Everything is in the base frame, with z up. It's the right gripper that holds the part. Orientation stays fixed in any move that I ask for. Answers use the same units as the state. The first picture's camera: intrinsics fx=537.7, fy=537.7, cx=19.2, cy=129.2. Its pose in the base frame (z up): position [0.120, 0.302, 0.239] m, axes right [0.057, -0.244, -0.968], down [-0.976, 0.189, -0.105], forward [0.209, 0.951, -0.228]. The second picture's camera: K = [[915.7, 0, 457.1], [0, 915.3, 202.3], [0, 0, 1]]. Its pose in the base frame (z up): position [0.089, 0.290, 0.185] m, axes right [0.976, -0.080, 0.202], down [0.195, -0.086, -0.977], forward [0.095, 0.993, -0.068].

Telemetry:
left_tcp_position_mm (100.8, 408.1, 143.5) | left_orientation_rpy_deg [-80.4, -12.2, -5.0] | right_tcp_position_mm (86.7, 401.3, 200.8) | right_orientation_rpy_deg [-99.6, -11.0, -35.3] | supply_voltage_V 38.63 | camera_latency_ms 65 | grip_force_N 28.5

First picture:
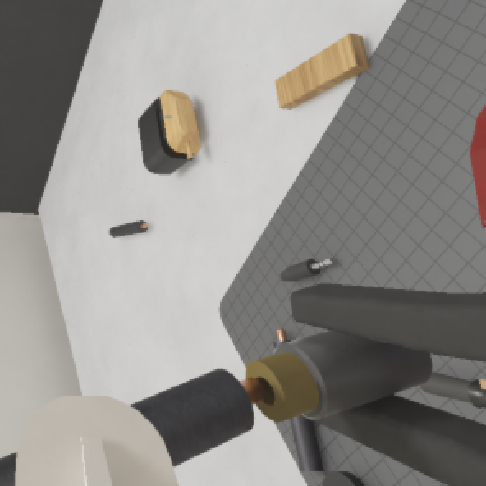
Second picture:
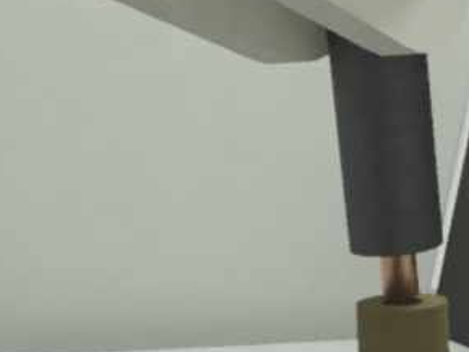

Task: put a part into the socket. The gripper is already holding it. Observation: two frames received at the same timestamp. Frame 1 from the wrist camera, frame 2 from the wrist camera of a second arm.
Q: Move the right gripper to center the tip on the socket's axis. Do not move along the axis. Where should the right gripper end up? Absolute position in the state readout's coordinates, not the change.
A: (86.7, 399.3, 200.8)

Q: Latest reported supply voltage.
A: 38.63 V

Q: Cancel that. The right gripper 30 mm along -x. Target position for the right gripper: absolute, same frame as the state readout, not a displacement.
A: (56.7, 401.3, 200.8)
